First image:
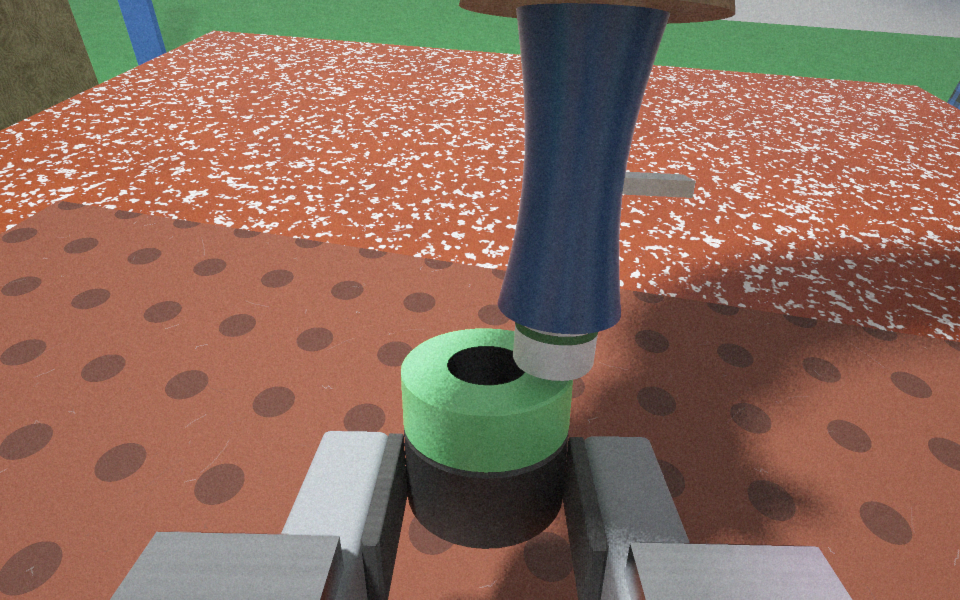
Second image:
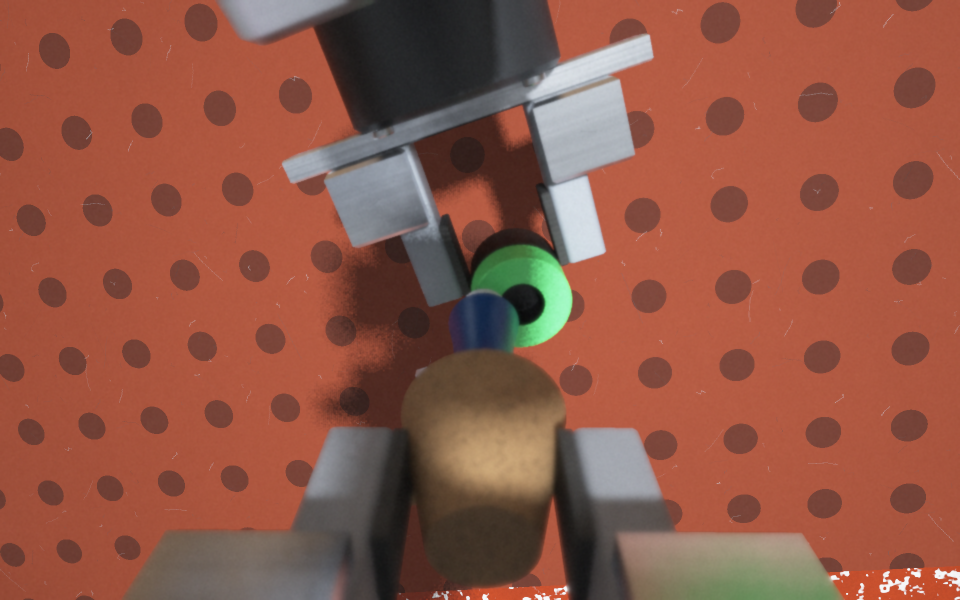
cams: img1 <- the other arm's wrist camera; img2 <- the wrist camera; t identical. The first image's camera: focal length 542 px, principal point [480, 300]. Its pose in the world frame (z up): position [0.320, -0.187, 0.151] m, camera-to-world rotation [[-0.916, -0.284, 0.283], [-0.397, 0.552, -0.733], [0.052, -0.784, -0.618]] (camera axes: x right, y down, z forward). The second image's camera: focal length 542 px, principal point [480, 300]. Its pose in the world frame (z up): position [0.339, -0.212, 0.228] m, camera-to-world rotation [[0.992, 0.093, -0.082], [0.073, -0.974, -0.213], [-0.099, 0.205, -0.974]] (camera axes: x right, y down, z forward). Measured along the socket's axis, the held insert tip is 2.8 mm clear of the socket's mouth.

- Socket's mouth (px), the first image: [487, 364]
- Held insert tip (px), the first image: [552, 360]
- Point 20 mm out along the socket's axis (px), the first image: [489, 233]
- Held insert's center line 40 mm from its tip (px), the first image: [587, 45]
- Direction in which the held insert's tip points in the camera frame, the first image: [-0.05, 0.92, 0.39]
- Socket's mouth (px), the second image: [522, 305]
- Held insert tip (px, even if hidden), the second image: [483, 308]
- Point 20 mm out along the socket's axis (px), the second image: [531, 345]
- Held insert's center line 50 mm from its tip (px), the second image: [483, 446]
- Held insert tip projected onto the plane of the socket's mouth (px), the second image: [483, 303]
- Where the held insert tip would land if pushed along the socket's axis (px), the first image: [551, 377]

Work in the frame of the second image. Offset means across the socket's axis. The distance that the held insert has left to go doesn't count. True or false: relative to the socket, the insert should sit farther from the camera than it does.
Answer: True

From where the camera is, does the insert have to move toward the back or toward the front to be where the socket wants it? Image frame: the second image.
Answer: back

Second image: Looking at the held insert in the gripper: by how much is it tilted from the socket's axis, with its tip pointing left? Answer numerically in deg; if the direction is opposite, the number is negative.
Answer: -2

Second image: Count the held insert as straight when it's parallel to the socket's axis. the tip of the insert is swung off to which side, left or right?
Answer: right
